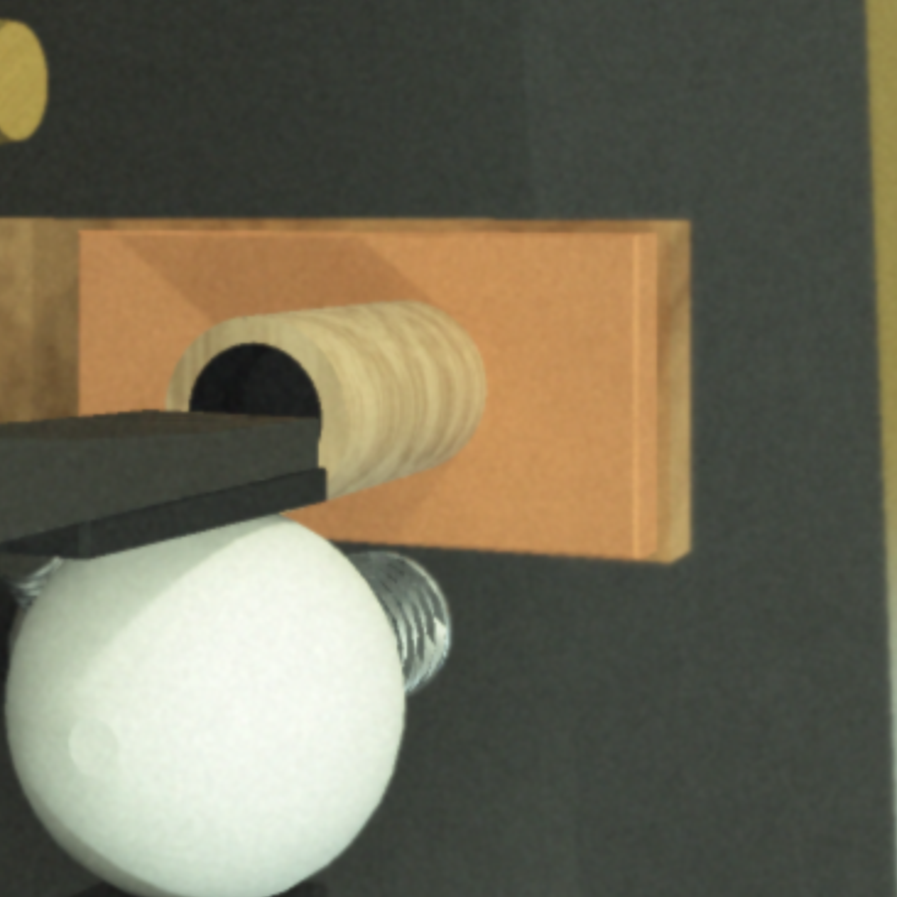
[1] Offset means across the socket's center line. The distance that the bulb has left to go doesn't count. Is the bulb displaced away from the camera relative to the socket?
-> No
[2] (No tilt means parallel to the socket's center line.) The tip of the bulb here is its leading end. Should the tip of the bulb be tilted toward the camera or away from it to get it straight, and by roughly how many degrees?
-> Away from the camera, 5.1°
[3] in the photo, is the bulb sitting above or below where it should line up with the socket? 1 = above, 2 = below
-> 2
